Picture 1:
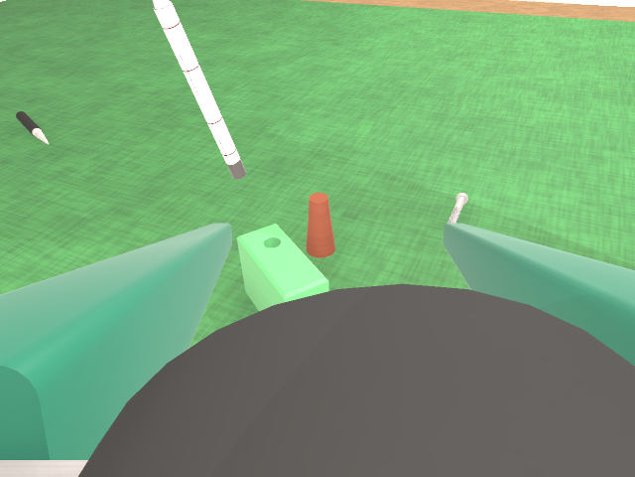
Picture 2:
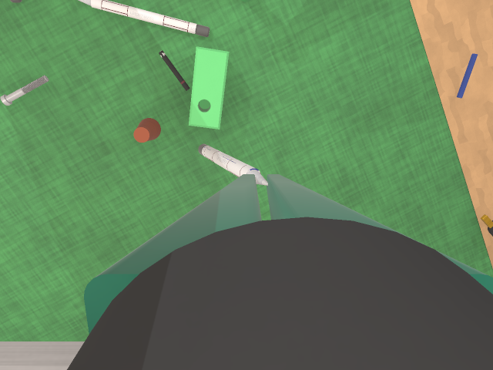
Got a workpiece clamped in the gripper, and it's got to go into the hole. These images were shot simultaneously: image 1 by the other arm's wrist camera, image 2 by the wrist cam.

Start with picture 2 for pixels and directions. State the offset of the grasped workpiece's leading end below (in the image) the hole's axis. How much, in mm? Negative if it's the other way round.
+31.4
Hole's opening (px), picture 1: [271, 242]
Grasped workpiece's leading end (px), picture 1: [240, 175]
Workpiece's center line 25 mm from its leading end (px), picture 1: [224, 141]
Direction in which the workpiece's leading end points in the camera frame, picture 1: [0.23, 0.66, 0.71]
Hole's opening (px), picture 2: [204, 105]
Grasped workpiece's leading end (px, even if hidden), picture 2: [203, 149]
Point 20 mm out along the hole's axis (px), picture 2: [204, 107]
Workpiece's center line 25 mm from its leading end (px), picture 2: [212, 154]
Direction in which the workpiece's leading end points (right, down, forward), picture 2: [-0.37, -0.23, 0.90]
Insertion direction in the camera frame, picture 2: [-0.11, -0.26, 0.96]
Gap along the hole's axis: 31.0 mm
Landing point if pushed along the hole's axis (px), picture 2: [203, 143]
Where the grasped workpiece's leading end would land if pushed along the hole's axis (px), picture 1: [246, 218]

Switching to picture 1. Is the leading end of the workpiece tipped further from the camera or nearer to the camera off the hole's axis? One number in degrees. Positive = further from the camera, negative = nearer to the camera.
+8

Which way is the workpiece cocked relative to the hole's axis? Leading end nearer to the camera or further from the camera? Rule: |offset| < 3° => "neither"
Further
